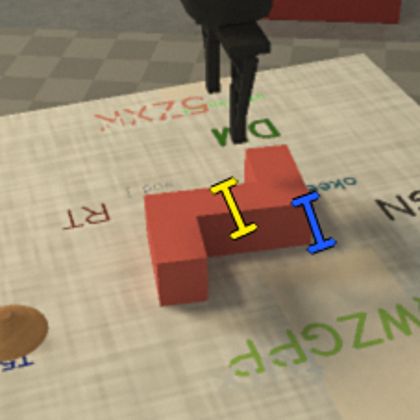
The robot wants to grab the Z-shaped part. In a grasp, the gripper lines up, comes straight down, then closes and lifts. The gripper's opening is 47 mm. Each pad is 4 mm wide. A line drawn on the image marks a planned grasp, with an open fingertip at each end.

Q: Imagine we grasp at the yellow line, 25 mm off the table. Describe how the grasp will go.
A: It's held firmly, and lifts cleanly.
